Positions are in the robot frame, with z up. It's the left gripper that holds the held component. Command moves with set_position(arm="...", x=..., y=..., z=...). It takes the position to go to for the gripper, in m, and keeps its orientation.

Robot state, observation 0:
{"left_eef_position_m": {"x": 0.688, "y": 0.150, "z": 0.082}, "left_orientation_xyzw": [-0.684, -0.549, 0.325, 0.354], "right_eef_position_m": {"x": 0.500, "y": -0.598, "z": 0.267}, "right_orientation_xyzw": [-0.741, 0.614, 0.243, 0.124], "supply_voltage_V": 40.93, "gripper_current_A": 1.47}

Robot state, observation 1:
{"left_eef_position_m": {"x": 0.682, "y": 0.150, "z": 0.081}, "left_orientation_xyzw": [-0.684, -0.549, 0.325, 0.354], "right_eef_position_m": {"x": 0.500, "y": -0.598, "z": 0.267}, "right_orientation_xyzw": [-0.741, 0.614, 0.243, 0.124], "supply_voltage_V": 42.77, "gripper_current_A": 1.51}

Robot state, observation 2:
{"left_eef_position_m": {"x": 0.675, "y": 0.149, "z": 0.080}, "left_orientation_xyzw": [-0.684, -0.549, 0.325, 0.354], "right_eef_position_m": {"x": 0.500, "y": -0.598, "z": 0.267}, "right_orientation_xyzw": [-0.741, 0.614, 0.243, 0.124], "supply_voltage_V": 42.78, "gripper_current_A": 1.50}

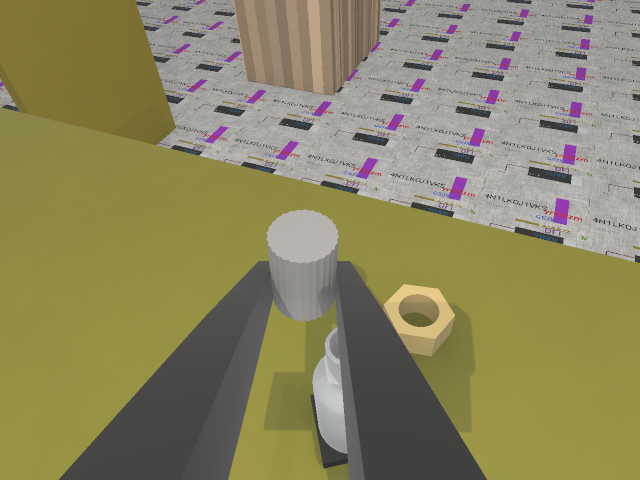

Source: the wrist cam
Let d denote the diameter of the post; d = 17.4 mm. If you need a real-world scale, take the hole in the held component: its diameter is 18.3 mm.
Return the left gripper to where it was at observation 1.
set_position(arm="left", x=0.682, y=0.150, z=0.081)

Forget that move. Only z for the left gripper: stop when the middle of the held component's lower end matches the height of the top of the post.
set_position(arm="left", x=0.675, y=0.149, z=0.065)

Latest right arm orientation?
[-0.741, 0.614, 0.243, 0.124]
